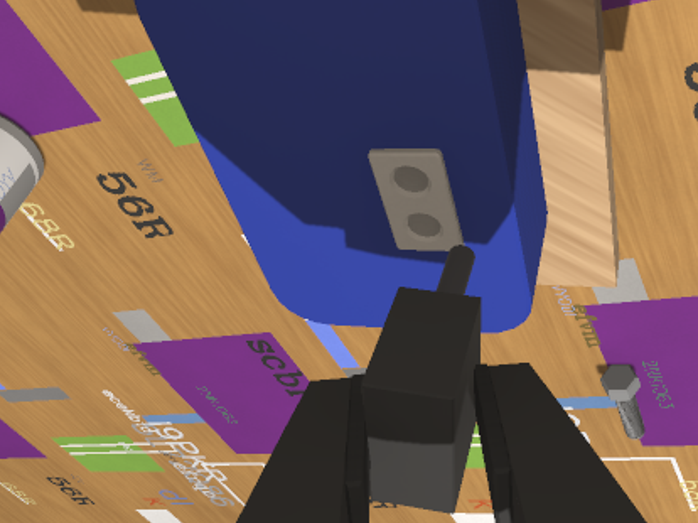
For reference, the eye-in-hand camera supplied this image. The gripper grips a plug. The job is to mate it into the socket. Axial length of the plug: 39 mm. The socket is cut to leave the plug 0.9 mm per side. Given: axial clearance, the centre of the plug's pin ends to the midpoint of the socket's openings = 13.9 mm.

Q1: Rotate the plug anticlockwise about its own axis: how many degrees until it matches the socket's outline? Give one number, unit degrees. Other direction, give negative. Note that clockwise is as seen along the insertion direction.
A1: +8
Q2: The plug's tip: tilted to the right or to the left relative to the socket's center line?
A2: right
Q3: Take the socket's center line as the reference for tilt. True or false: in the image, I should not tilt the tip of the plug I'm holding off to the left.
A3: False
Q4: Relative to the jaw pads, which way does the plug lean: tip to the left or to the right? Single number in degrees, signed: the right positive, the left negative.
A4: +16
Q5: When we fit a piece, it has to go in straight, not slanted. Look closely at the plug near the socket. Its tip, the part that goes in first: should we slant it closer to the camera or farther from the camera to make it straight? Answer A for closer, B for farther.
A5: A
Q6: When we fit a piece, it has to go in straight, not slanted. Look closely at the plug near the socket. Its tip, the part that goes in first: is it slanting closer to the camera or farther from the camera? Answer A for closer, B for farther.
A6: B
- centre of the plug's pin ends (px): (461,282)
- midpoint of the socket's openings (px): (416,205)
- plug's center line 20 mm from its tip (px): (437,360)
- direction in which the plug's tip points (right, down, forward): [0.21, -0.57, 0.80]
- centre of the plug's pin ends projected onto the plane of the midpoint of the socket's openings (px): (475,226)
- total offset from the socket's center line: 11.7 mm
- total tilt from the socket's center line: 11°
